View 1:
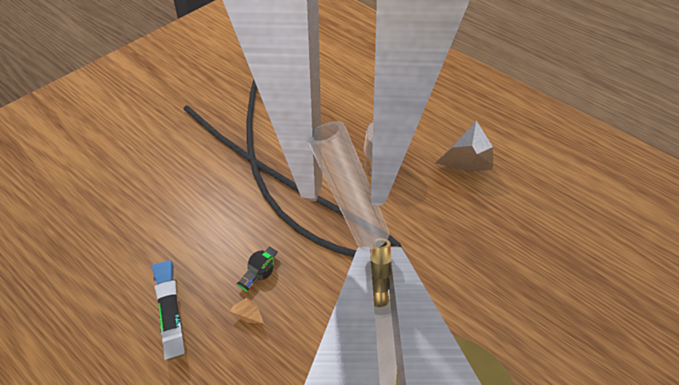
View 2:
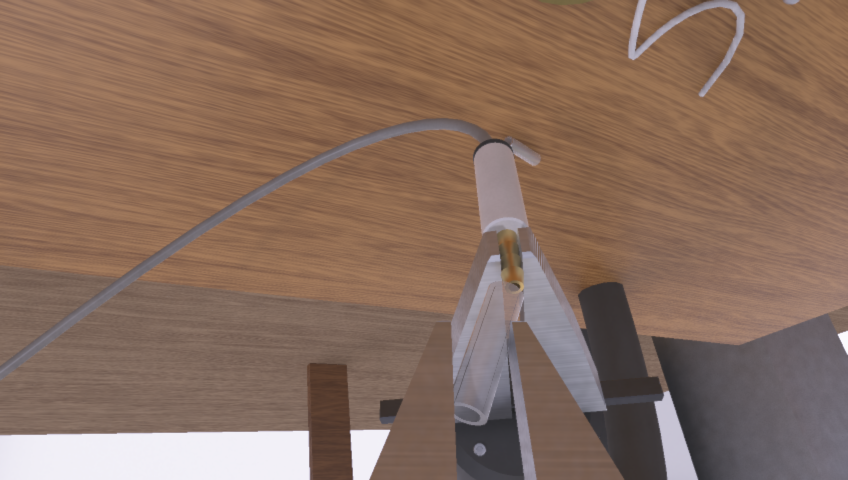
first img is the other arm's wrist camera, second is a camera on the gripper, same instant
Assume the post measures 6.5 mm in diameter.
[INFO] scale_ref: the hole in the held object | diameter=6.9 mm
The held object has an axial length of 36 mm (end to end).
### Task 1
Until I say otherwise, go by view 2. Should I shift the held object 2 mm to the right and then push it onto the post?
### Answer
Not yet. Swing the held object's tail end 21° to the right and 6° nearer to the camera, pivoting on its leading end. Then make that move, and push it straight on.
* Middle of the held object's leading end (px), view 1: (373, 237)
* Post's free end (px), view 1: (381, 243)
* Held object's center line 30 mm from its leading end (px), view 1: (335, 153)
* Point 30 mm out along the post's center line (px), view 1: (385, 147)
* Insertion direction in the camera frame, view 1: [0.01, 0.87, 0.49]
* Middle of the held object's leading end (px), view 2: (506, 292)
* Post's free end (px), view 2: (514, 287)
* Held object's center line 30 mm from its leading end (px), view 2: (474, 389)
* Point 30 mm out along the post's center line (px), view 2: (529, 377)
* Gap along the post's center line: 2 mm
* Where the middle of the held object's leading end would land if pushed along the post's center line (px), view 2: (505, 287)
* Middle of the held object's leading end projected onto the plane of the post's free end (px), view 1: (373, 243)
